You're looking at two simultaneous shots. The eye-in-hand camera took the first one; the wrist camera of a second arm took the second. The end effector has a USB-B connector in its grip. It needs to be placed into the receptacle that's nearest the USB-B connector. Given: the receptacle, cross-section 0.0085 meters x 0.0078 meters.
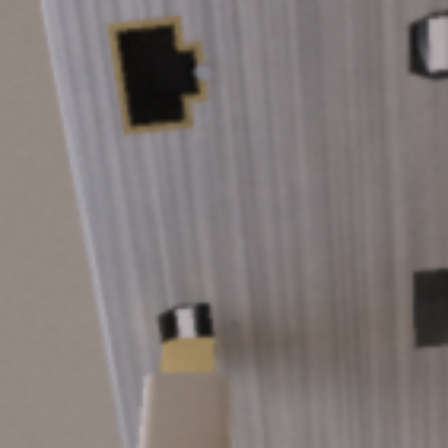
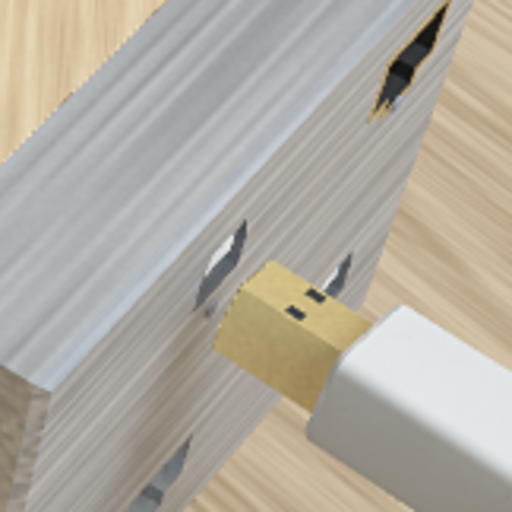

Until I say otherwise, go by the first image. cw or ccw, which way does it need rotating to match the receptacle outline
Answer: ccw
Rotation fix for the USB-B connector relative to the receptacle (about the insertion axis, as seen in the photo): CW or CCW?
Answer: CCW
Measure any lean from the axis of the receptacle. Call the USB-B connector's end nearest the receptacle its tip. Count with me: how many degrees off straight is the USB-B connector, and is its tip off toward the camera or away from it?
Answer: 3 degrees, toward the camera.
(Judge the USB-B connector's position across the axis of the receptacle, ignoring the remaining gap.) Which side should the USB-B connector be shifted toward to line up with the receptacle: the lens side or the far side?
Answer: the lens side
